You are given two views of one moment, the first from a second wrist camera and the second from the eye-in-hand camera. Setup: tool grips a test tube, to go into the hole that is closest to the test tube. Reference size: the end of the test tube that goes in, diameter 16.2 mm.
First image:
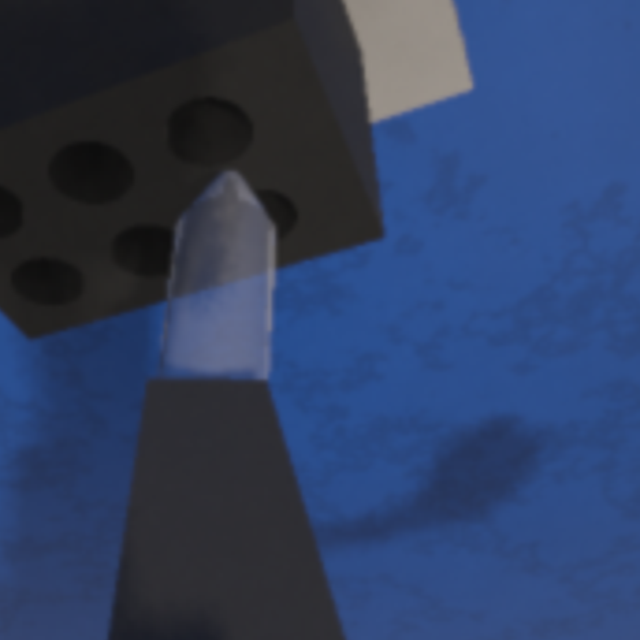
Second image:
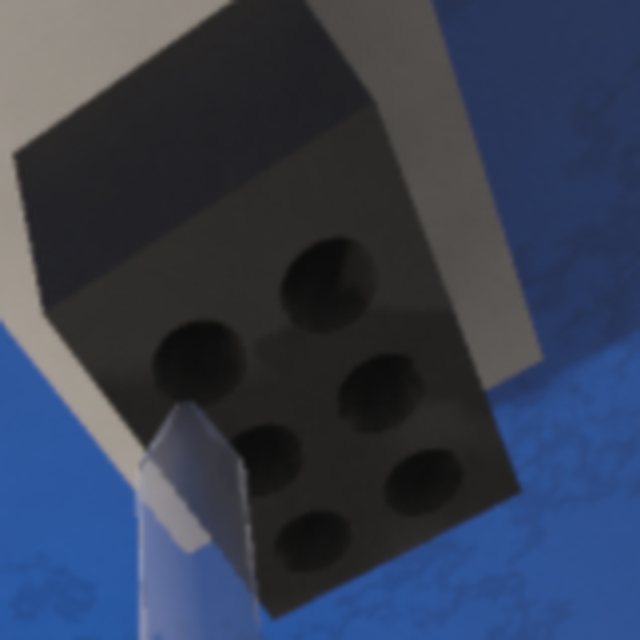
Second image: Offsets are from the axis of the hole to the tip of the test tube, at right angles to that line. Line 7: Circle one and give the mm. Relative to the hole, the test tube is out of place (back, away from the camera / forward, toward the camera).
Forward, toward the camera, 4.4 mm
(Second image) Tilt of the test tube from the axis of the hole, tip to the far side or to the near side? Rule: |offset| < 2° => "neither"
near side
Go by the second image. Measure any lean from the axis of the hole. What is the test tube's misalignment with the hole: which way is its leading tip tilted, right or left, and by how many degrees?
Right, 9 degrees
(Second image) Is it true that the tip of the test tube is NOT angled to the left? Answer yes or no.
yes
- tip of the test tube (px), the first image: (230, 180)
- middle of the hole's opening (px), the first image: (208, 133)
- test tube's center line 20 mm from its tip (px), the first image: (223, 258)
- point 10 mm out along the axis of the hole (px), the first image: (209, 173)
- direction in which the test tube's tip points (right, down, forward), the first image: [0.07, -0.80, 0.60]
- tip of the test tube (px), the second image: (186, 411)
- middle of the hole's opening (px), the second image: (199, 365)
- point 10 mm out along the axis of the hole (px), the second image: (211, 398)
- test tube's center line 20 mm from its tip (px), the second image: (192, 502)
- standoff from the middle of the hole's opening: 17.1 mm
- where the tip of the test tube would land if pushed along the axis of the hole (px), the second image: (167, 352)
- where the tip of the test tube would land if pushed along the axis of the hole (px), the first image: (228, 111)
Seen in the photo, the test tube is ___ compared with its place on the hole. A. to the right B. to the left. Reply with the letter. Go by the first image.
A
